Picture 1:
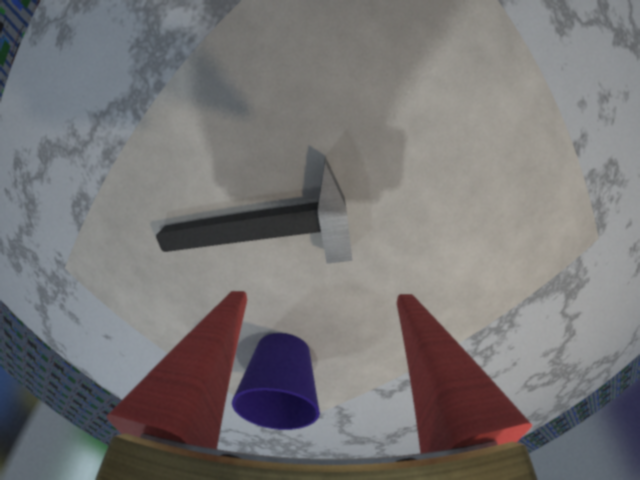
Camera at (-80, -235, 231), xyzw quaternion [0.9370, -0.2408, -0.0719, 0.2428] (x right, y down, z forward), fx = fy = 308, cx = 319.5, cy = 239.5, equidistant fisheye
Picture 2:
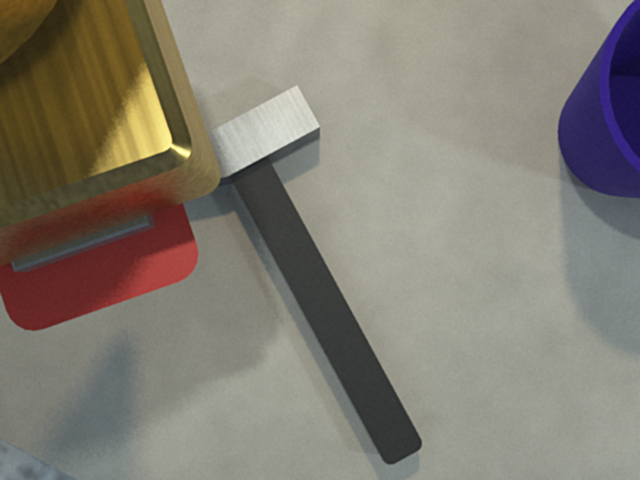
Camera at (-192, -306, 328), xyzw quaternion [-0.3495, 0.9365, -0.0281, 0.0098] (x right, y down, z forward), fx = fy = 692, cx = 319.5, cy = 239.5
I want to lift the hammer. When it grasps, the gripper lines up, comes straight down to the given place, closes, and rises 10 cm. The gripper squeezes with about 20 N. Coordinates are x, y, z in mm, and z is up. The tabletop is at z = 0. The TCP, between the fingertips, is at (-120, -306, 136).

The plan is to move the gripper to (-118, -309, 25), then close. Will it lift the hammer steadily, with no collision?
No

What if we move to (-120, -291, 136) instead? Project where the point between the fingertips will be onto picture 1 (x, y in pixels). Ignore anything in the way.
(303, 272)

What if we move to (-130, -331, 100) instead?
(330, 294)

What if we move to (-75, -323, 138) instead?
(440, 289)

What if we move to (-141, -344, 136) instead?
(321, 364)
